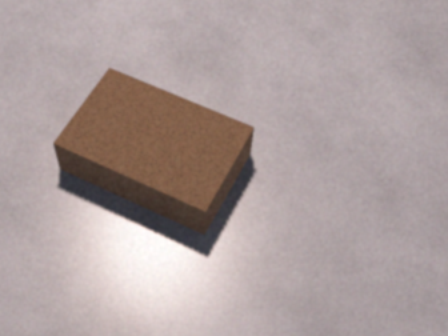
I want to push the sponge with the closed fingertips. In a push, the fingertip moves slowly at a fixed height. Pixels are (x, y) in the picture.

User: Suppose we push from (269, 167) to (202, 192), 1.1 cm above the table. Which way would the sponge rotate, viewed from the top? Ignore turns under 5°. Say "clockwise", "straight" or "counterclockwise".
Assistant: clockwise
